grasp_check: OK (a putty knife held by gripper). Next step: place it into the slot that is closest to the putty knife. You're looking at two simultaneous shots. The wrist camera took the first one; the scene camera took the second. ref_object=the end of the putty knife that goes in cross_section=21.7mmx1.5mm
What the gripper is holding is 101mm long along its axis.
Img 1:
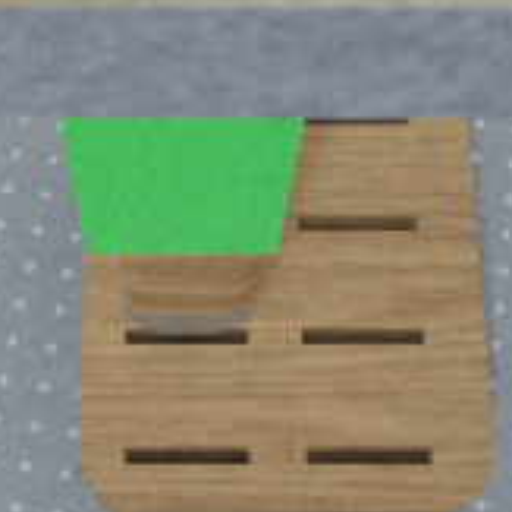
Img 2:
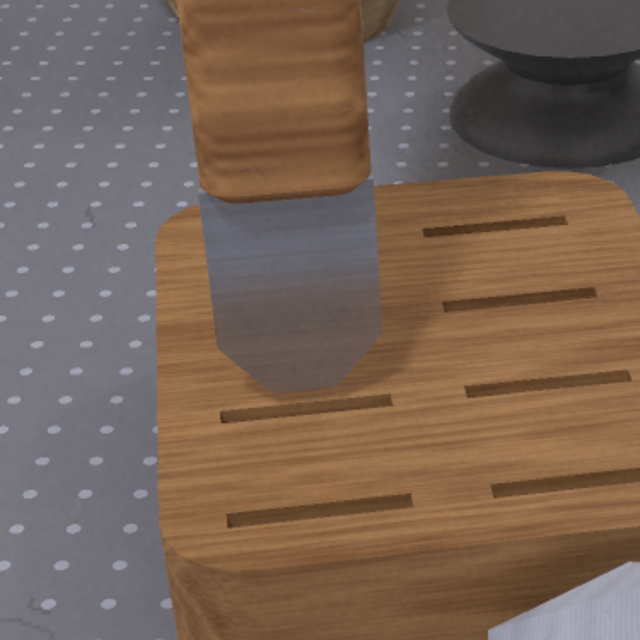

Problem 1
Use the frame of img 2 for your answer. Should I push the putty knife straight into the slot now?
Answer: Yes. It's lined up and straight, so slide it straight in.
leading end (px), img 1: (187, 331)
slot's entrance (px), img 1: (187, 336)
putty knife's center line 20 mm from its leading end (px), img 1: (187, 300)
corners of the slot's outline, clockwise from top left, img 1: (126, 328), (248, 328), (248, 343), (126, 343)
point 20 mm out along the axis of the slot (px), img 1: (187, 305)
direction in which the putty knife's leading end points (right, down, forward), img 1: [0.00, 0.34, 0.94]
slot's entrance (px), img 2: (306, 408)
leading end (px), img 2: (304, 387)
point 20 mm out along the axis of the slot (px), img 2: (295, 282)
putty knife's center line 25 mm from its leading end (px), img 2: (290, 225)
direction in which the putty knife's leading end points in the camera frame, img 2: [0.00, 0.82, 0.57]
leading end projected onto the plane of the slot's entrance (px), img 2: (306, 408)
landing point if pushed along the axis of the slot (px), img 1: (187, 336)
